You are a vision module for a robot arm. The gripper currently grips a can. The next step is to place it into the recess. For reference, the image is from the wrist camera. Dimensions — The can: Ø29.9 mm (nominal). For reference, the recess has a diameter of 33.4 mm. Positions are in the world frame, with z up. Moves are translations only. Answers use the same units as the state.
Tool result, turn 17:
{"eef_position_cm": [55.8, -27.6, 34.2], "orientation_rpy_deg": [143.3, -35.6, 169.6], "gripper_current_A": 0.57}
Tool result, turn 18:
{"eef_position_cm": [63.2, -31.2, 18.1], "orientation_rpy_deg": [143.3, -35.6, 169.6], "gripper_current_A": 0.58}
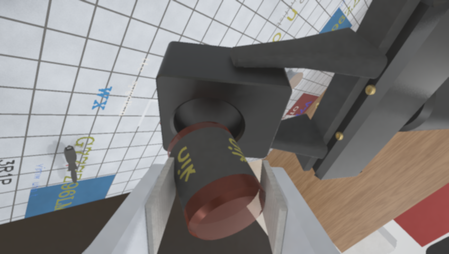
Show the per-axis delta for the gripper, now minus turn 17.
[7.4, -3.6, -16.1]
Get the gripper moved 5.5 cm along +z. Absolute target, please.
[63.2, -31.2, 23.6]
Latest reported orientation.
[143.3, -35.6, 169.6]
